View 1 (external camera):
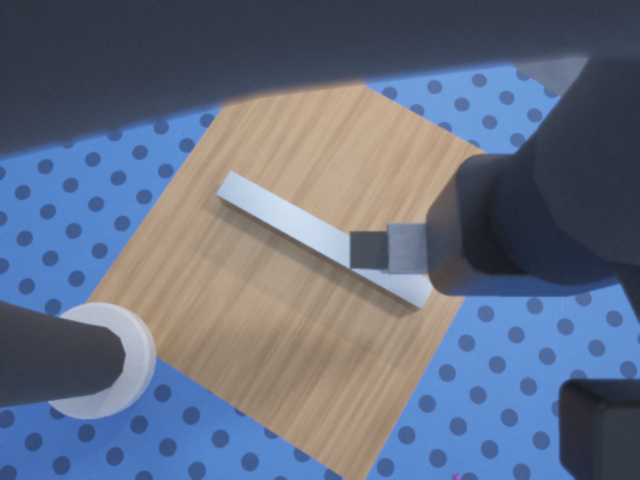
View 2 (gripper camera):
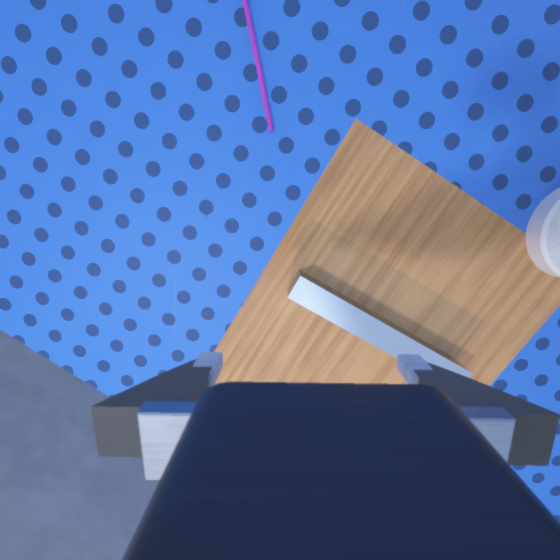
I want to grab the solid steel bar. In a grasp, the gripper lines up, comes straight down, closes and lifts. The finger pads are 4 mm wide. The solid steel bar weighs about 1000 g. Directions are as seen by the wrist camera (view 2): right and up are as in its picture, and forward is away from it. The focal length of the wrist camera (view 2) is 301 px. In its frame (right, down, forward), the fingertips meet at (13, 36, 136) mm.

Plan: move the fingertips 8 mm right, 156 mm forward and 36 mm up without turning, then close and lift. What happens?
It slips out as the fingers close.

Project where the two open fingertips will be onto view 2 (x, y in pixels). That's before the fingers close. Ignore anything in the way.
(262, 279) and (342, 280)

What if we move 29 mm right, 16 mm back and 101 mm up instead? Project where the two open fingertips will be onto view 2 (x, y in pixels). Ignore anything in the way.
(288, 118) and (486, 116)

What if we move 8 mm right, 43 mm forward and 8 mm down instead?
(250, 352) and (382, 354)

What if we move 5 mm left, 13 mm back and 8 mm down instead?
(204, 387) and (396, 390)

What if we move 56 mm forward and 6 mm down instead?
(239, 345) and (362, 346)
